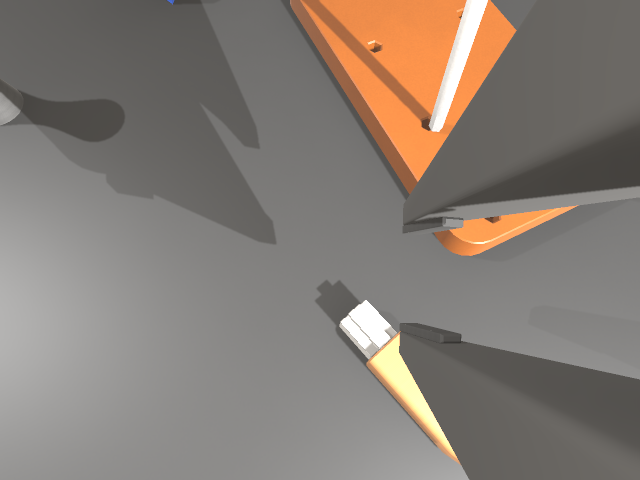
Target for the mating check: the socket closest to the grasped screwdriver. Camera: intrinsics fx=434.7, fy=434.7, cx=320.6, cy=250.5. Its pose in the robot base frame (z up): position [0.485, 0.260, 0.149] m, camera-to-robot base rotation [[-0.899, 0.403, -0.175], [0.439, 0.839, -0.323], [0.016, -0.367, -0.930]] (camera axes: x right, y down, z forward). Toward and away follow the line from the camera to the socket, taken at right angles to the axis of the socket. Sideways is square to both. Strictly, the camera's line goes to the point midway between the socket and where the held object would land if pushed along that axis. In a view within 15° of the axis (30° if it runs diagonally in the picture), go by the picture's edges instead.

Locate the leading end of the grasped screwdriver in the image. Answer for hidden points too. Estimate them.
[435, 127]

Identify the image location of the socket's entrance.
[428, 123]

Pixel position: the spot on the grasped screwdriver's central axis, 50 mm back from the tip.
[471, 17]

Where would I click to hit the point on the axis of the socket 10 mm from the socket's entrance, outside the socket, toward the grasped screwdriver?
[435, 105]

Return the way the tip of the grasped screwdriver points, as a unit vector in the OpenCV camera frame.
[0.05, 0.34, 0.94]

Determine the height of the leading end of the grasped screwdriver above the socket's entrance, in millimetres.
0.3 mm

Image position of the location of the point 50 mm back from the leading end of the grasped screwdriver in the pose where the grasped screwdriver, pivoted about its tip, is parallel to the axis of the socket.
[482, 12]

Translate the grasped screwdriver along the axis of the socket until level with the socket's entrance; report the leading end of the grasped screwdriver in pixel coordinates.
[435, 127]

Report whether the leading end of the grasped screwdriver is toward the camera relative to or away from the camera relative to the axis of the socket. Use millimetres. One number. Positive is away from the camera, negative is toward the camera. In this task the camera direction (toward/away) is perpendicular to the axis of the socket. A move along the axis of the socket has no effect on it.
-0.8

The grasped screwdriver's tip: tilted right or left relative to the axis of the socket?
Right

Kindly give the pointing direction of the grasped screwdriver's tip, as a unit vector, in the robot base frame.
[-0.07, 0.00, -1.00]

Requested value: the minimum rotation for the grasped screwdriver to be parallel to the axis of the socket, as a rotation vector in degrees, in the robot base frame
[0, -4, 0]

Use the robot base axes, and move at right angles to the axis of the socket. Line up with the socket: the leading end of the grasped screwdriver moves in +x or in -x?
+x
